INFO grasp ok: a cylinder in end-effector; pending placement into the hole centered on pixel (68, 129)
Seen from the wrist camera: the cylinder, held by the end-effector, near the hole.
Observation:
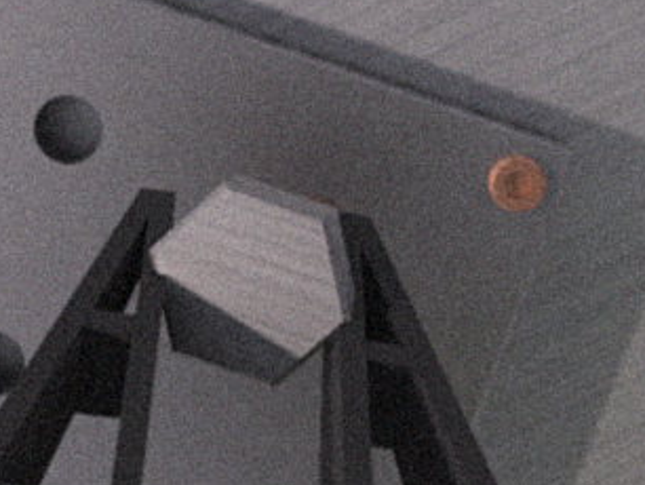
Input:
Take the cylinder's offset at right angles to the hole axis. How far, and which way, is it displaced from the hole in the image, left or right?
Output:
29.2 mm right
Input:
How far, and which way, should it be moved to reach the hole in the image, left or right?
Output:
29.2 mm left
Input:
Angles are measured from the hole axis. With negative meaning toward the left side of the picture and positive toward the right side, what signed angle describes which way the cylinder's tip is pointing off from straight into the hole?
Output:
+8°
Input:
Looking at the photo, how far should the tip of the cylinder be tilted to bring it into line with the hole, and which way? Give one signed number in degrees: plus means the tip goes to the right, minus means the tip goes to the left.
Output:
-8°
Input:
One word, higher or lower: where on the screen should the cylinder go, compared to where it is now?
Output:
higher
